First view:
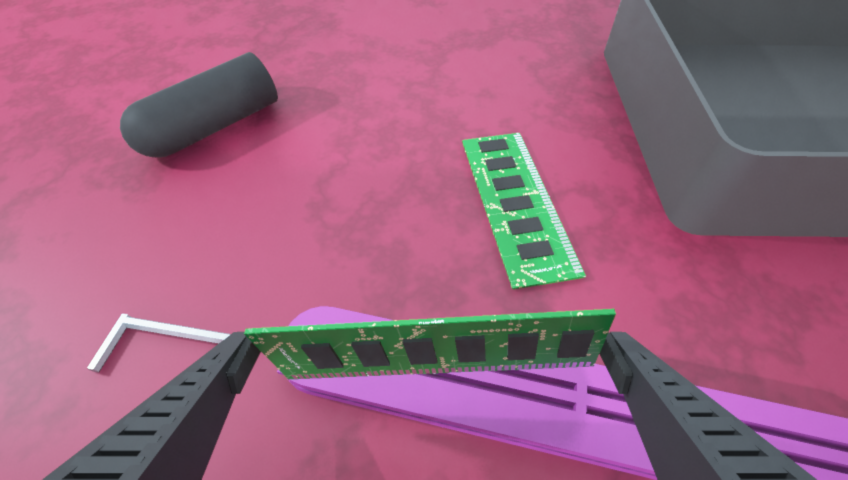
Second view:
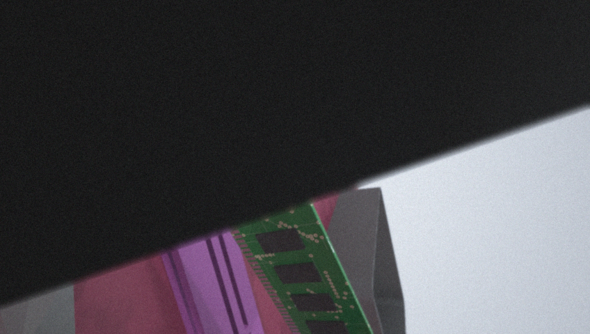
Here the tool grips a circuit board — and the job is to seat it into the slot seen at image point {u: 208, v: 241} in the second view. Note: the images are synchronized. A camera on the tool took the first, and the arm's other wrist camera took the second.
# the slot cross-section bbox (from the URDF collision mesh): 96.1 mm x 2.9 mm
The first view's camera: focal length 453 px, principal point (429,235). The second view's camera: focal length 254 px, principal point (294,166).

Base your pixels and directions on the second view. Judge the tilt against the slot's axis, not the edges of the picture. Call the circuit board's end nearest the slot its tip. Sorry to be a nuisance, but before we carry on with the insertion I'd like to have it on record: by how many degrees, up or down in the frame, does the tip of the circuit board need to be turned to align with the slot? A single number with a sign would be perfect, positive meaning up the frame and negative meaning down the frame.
+5.9°
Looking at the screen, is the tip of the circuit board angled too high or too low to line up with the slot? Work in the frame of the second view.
Too low
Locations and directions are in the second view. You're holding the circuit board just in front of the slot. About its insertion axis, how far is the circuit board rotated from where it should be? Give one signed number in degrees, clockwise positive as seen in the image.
-13.2°
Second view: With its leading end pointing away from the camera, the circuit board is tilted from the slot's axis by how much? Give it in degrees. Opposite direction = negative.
3.4
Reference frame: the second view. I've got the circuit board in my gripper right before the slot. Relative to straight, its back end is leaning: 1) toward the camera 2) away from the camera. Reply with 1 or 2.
1
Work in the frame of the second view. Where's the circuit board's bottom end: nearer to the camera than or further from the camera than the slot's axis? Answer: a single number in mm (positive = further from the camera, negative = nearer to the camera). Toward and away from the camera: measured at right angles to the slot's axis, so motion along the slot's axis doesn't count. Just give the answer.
-5.7
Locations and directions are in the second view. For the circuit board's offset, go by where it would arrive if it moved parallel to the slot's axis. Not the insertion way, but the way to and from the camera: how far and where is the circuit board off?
5.7 mm too close to the camera
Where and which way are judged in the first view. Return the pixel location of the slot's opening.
(439,375)
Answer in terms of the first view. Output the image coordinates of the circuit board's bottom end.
(436,371)
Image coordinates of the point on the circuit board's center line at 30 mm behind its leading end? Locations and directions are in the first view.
(424,326)
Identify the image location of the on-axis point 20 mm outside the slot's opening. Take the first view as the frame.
(440,353)
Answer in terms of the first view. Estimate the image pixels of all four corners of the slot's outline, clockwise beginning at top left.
(317,343), (572,402), (572,410), (314,350)
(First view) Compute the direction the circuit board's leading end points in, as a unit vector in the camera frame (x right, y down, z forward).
[0.12, 0.62, 0.78]
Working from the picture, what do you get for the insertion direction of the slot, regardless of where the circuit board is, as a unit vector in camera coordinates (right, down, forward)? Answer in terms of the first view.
[0.00, 0.60, 0.80]
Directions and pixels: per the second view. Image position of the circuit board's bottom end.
(242,250)
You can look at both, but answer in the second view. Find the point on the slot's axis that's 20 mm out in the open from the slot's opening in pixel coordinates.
(248,240)
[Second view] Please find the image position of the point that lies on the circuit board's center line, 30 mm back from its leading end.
(319,240)
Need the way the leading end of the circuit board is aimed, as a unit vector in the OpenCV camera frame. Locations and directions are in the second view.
[-0.87, 0.25, 0.43]
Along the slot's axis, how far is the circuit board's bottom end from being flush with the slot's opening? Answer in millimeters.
22.0 mm
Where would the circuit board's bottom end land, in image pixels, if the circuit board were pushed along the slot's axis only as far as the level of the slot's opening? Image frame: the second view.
(197,250)
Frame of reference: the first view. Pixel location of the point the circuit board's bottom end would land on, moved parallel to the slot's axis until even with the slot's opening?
(435,393)
